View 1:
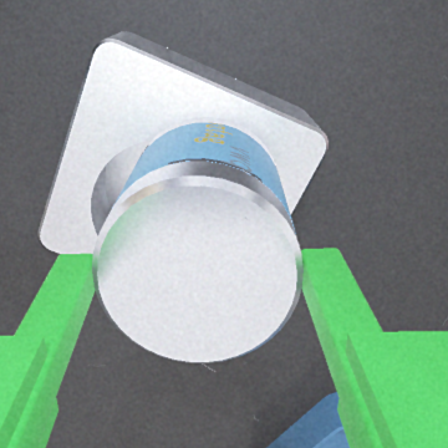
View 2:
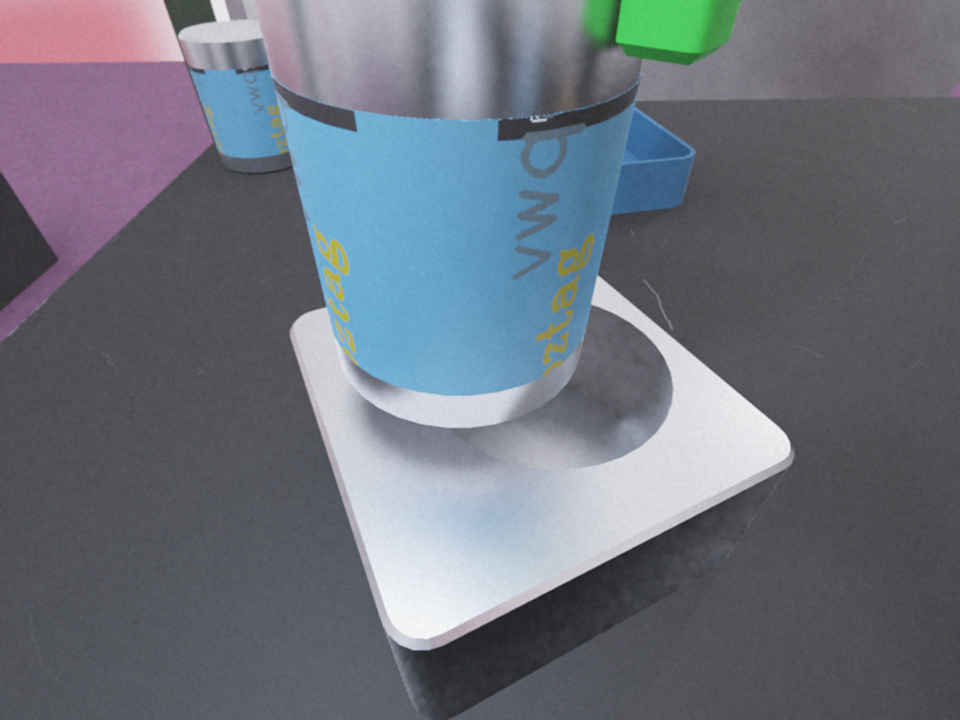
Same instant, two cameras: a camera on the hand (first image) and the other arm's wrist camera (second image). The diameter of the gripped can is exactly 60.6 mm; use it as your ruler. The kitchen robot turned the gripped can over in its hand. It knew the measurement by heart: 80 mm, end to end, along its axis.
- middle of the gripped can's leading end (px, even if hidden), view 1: (205, 191)
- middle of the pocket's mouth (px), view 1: (162, 212)
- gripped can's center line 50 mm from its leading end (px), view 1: (200, 239)
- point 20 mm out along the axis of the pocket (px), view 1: (159, 230)
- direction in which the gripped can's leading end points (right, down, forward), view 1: [0.09, -0.48, 0.87]
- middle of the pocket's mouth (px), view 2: (546, 367)
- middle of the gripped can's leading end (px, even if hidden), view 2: (460, 339)
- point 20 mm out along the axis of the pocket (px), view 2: (552, 305)
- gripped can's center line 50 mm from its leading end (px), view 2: (458, 139)
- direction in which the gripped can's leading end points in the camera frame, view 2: [-0.02, 0.72, 0.69]
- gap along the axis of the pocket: 7.4 mm
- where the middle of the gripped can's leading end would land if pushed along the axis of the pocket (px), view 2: (461, 360)
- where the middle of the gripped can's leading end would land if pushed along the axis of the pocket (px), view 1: (205, 185)
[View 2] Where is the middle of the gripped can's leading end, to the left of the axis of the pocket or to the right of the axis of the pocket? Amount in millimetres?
left, 22.4 mm
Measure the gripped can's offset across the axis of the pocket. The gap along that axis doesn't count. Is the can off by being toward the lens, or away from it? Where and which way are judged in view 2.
Away from the lens, 1.8 mm.
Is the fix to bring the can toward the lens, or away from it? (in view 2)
Toward the lens, 1.8 mm.
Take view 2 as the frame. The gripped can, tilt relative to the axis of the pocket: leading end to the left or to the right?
left
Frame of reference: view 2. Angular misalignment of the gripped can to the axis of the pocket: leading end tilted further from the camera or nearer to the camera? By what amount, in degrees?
further, 1.3°
